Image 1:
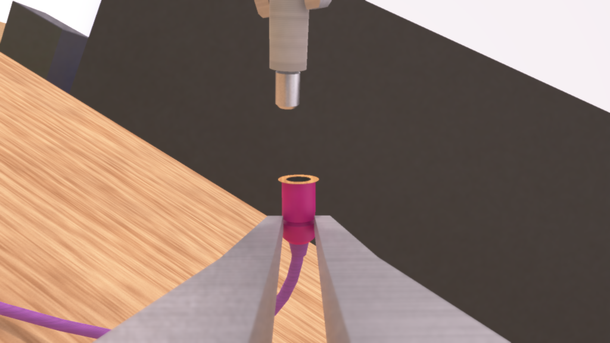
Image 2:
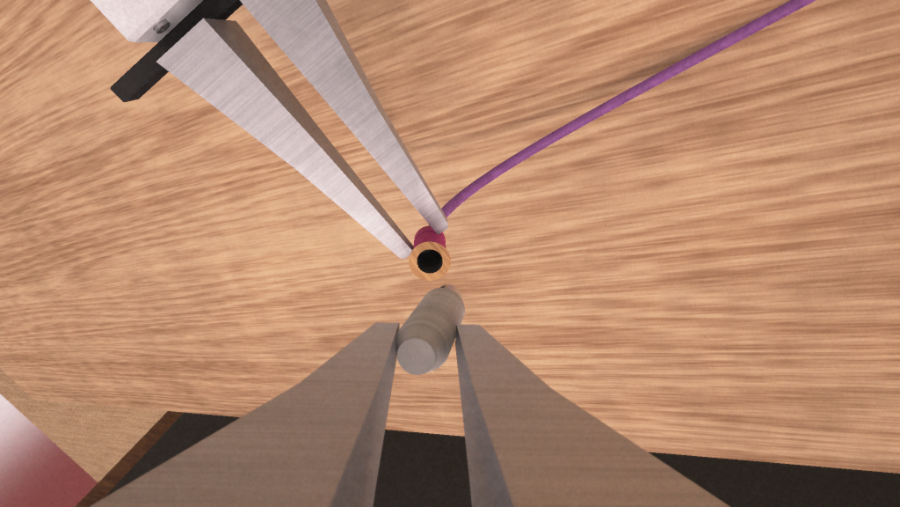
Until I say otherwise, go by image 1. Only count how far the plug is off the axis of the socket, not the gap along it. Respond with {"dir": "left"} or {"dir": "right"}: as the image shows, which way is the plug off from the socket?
{"dir": "left"}
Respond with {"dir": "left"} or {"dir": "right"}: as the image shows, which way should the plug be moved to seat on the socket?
{"dir": "right"}
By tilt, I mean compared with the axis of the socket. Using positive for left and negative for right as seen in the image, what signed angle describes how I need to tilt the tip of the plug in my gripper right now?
-2.1°
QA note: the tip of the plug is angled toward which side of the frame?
Left
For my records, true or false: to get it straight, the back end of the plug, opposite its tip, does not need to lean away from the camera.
False
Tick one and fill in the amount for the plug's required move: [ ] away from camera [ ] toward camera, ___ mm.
Toward camera, 5.1 mm
